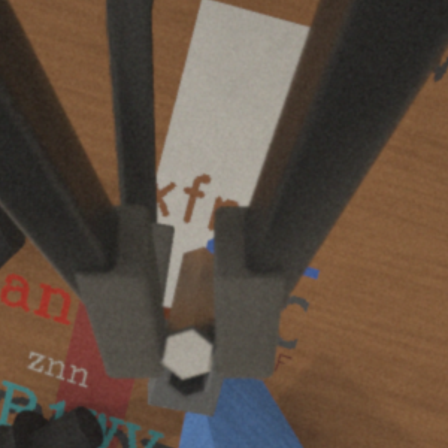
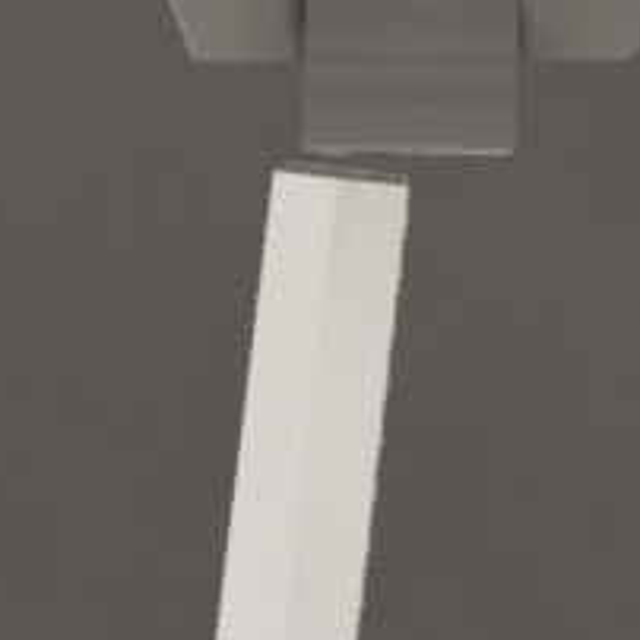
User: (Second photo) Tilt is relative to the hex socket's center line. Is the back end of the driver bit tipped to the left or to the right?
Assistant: left

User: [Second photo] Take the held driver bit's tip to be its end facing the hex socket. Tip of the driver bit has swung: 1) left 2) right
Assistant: 2

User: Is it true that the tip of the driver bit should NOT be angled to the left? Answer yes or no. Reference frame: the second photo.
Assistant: no

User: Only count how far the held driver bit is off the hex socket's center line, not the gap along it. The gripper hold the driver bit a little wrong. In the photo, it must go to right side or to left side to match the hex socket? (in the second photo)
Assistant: Right side

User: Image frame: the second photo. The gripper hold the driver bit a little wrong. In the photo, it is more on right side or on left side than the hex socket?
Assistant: Left side

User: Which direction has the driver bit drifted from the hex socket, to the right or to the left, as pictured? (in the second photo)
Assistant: It has drifted to the left.

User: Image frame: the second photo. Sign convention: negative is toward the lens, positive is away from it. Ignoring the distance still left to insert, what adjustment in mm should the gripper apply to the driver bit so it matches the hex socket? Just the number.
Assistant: 27.0
